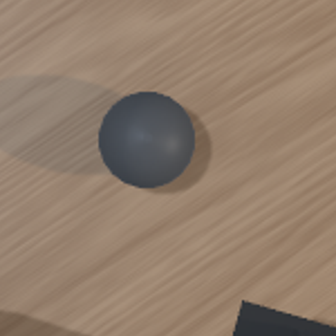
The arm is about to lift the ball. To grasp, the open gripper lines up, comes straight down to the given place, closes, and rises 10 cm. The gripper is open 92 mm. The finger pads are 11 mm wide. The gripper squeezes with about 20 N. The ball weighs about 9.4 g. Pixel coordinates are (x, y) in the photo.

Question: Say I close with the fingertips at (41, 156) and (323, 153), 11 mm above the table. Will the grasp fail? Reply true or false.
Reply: false
